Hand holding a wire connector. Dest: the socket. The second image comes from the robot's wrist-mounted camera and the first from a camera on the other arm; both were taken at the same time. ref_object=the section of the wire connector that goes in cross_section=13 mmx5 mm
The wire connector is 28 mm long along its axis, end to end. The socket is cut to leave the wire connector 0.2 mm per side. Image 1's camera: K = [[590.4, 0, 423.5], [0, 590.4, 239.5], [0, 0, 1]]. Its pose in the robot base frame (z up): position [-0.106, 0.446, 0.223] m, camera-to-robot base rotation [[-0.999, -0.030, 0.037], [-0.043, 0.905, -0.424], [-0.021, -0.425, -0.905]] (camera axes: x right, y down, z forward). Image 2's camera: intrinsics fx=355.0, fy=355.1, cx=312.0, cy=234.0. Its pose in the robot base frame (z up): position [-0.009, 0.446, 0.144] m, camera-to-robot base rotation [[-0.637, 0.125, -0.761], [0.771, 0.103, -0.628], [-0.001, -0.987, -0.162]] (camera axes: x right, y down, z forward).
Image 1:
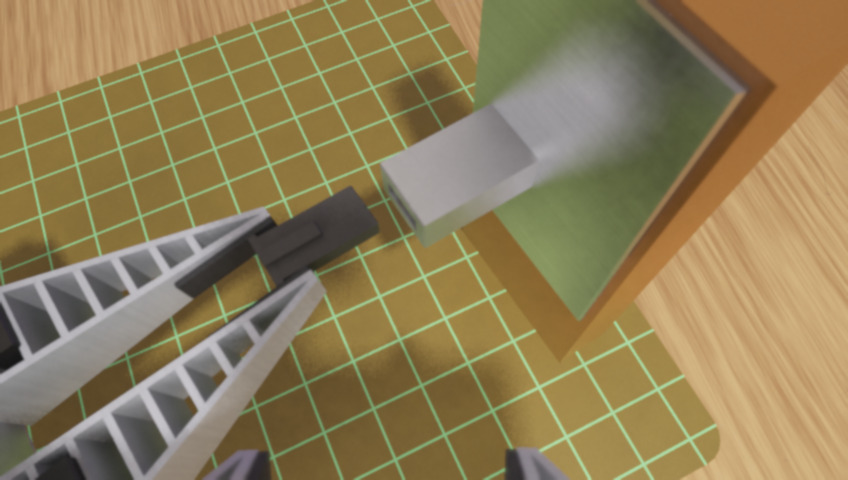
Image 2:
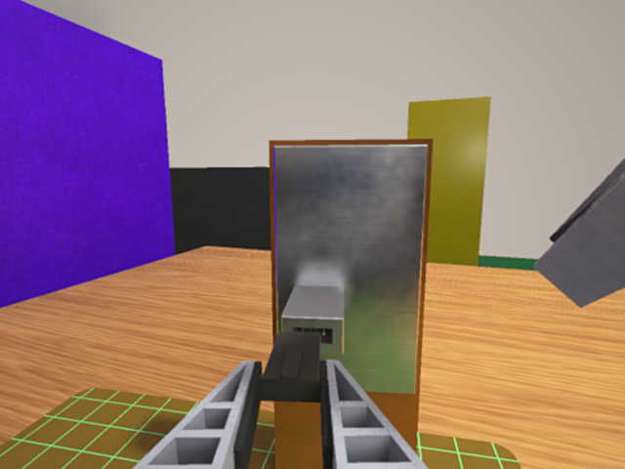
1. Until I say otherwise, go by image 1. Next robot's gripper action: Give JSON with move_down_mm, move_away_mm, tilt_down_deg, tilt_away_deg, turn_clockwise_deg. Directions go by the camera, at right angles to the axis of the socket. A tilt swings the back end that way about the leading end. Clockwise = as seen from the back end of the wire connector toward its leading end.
{"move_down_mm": 4.0, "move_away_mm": 1.0, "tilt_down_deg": -1, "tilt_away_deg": 2, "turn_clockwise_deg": 0}
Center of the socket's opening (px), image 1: (402, 206)
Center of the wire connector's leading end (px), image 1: (365, 208)
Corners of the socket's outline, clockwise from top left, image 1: (387, 181), (415, 221), (416, 231), (389, 192)
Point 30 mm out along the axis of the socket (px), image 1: (296, 265)
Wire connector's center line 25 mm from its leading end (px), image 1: (275, 259)
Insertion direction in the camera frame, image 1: [0.85, -0.49, 0.21]
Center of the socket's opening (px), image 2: (312, 335)
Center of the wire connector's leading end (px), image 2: (299, 339)
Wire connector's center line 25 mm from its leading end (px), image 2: (290, 383)
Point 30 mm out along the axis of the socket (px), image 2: (301, 388)
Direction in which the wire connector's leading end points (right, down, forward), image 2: [0.05, -0.13, 0.99]
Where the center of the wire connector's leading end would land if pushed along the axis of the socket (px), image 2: (302, 327)
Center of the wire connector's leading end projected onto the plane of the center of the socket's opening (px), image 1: (395, 192)
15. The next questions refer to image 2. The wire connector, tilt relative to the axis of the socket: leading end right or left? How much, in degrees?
Left, 1°
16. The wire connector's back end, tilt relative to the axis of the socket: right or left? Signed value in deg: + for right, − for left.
+1
